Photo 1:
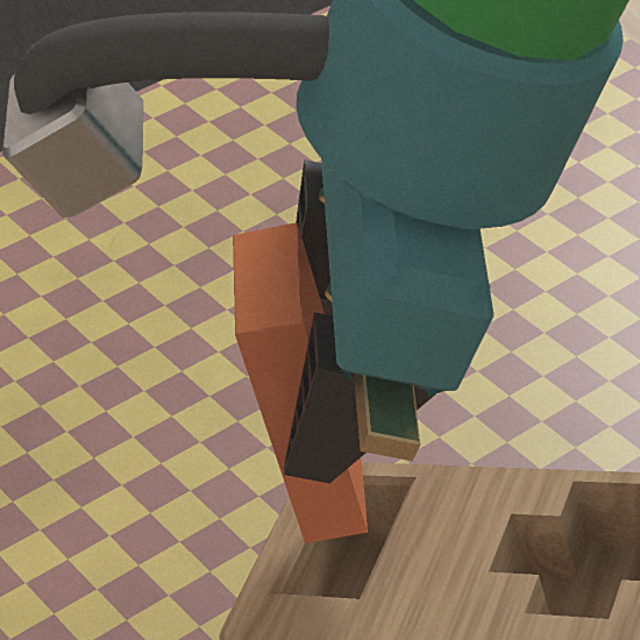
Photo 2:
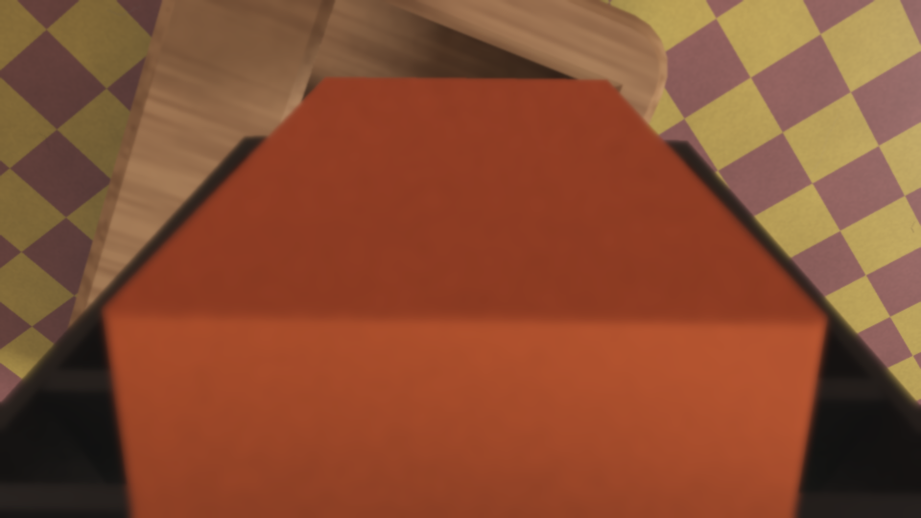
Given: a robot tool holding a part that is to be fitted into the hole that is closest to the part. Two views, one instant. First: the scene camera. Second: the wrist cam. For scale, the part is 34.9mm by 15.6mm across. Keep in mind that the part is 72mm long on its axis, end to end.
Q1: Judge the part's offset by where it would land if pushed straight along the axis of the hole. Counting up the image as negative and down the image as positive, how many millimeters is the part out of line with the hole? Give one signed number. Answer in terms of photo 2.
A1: +1.1 mm

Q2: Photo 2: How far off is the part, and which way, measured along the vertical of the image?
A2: 1.1 mm toward the bottom

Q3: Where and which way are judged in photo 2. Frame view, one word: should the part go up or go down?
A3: up

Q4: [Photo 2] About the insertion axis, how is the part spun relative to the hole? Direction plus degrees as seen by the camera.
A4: CCW 21°

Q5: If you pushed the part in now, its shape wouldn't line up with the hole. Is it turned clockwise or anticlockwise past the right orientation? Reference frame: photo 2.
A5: It's turned anticlockwise past it.

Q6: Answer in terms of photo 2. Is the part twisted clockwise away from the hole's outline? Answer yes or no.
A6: No

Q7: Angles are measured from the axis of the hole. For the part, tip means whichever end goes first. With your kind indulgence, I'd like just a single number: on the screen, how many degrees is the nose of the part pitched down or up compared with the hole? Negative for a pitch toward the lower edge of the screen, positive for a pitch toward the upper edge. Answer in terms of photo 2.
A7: +2°

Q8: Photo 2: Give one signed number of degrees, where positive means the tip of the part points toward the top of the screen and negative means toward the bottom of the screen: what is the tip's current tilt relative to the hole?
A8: 2

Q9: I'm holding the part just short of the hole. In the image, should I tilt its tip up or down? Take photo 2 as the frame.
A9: Down

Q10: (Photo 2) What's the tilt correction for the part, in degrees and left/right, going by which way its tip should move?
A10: 7° left
